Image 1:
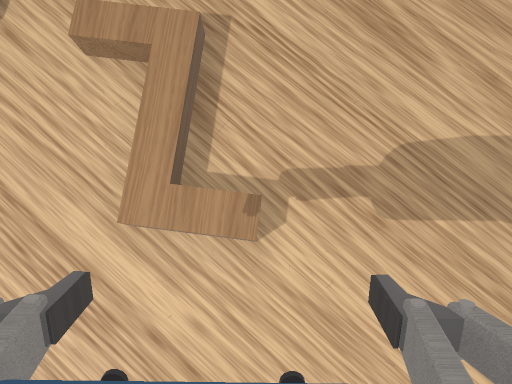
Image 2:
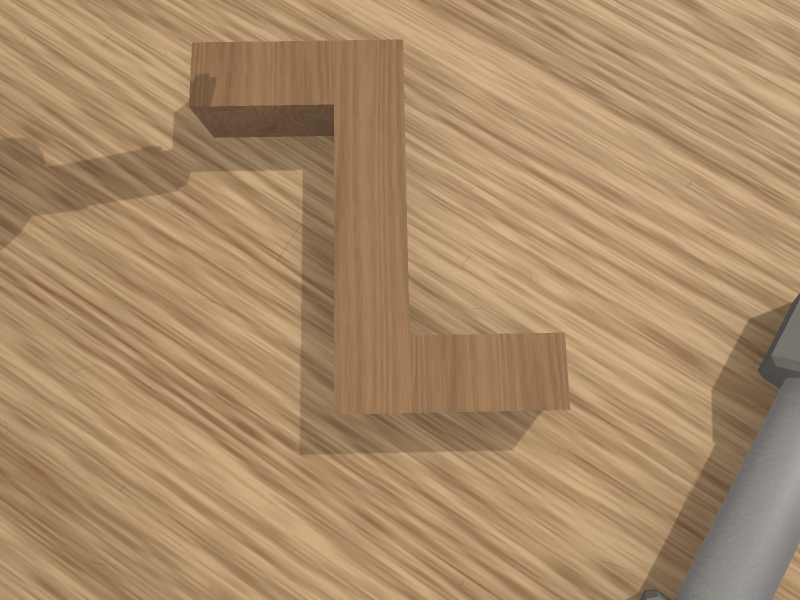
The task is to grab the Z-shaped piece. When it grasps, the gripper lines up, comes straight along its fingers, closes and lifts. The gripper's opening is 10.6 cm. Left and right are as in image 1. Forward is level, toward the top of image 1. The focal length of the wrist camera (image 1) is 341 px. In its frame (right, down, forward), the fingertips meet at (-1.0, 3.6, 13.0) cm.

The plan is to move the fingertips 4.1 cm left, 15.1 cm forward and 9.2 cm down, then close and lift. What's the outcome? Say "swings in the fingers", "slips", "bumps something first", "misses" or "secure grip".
secure grip

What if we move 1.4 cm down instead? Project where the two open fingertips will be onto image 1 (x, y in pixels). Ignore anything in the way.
(108, 282) and (358, 284)

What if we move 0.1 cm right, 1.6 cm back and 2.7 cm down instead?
(119, 316) and (354, 318)

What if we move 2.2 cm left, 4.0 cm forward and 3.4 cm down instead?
(87, 196) and (299, 198)

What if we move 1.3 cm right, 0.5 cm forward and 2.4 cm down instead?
(146, 267) and (379, 270)

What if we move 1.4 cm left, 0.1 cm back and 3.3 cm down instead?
(95, 280) and (317, 283)

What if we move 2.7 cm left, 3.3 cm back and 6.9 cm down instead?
(96, 333) and (284, 336)

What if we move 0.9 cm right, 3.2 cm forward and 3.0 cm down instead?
(145, 210) and (363, 212)
